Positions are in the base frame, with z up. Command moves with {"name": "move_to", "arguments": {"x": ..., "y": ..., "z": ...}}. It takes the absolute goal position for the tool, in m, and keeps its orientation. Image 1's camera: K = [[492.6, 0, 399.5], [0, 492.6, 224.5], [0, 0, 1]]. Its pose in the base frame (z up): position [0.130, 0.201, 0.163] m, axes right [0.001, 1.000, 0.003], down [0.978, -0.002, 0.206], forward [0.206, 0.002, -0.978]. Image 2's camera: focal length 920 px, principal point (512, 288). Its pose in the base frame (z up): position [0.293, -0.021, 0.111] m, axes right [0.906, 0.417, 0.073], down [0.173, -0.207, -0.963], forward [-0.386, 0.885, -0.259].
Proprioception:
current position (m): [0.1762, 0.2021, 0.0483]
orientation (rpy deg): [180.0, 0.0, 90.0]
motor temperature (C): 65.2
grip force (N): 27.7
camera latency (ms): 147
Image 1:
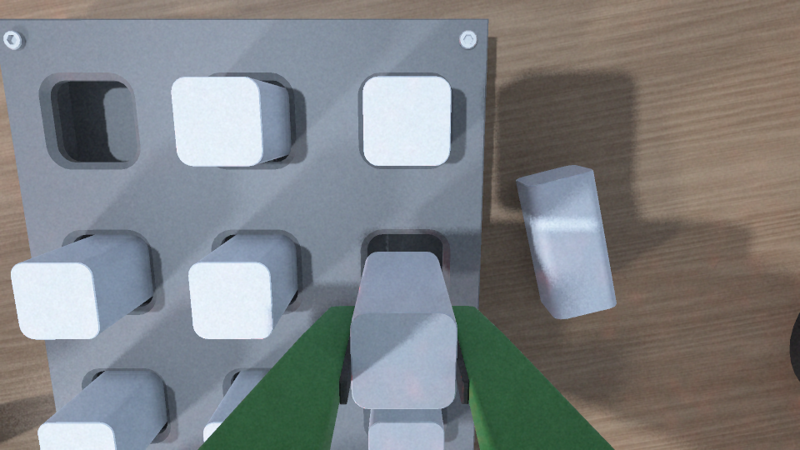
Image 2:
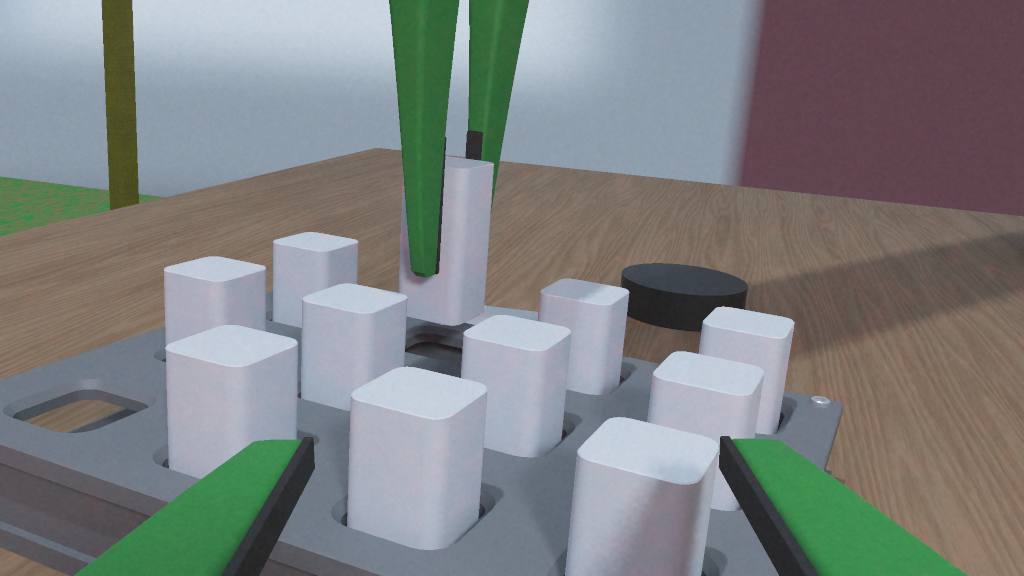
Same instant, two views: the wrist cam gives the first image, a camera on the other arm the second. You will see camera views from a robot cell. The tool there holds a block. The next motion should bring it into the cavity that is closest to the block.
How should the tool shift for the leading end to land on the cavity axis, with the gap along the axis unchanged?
{"name": "move_to", "arguments": {"x": 0.1751, "y": 0.2031, "z": 0.0483}}
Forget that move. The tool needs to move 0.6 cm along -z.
{"name": "move_to", "arguments": {"x": 0.1762, "y": 0.2021, "z": 0.0423}}
